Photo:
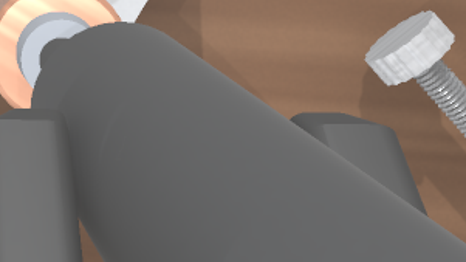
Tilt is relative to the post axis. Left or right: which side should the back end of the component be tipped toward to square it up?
Left
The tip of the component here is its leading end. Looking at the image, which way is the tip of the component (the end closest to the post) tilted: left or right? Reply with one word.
left
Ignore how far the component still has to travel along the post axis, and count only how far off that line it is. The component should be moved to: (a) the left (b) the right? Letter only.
a
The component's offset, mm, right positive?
2 mm
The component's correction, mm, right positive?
-2 mm
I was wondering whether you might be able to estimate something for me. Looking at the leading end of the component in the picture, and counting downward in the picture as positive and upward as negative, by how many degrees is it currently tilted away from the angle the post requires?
-8°
